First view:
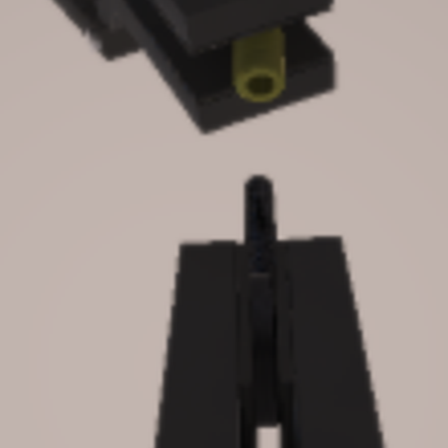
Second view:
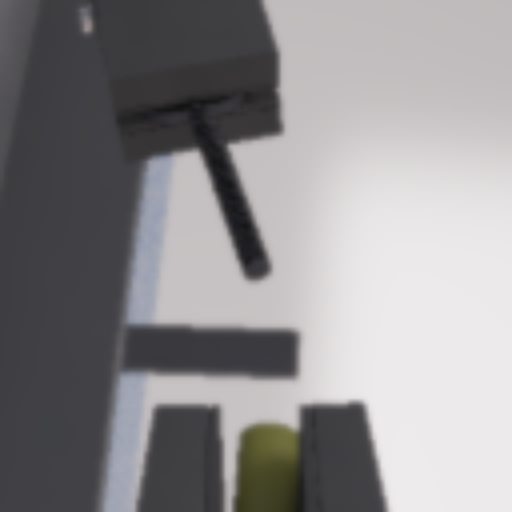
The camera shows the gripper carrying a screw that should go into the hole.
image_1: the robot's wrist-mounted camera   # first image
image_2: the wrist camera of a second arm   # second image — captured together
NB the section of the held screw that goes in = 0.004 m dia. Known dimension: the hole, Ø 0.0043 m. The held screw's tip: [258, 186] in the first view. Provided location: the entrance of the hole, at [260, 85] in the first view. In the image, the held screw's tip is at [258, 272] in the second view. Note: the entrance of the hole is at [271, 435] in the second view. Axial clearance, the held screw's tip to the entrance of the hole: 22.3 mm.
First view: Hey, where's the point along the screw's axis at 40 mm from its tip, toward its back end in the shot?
[266, 377]
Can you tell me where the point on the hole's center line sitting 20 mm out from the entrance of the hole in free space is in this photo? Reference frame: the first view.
[266, 187]
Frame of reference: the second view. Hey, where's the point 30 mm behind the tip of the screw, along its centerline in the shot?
[199, 110]
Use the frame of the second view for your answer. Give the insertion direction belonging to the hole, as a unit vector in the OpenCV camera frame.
[-0.08, 0.92, -0.39]
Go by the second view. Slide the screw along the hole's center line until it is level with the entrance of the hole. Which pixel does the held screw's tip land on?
[244, 430]
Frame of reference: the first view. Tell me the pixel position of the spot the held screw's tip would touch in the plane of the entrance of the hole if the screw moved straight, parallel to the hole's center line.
[252, 71]
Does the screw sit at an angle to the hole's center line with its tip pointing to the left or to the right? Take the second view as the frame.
Right
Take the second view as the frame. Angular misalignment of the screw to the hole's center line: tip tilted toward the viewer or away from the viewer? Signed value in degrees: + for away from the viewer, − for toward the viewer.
-2
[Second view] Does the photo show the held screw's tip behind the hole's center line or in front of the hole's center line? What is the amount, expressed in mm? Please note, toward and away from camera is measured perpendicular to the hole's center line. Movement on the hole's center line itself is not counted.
In front, 0.8 mm
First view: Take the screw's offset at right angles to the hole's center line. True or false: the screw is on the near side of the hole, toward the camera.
True
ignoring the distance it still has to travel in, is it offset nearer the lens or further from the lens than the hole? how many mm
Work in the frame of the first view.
nearer the lens, 3.0 mm
